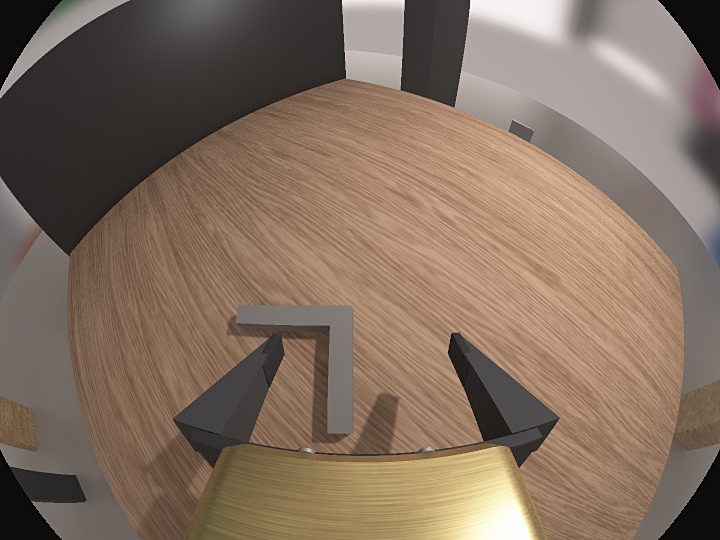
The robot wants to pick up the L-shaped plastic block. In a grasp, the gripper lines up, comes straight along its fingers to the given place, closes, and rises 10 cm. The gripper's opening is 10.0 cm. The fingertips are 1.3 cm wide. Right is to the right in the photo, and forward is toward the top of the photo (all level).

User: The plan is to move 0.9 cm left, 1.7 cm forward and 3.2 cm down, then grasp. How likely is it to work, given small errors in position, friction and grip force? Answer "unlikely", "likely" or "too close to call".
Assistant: likely
